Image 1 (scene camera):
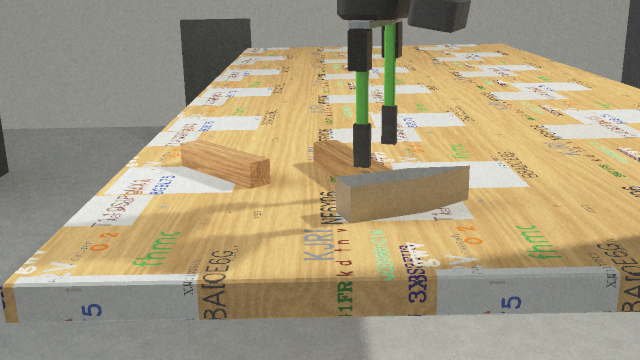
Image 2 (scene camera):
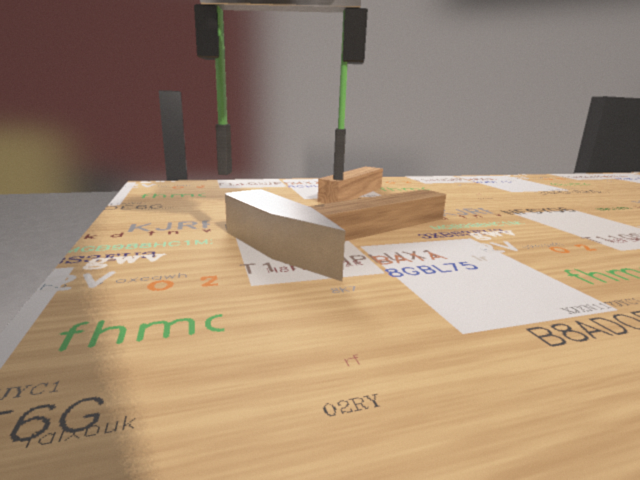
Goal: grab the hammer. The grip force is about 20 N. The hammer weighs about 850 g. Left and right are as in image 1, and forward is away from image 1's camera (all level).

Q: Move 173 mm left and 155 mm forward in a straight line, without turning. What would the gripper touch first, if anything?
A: Nothing
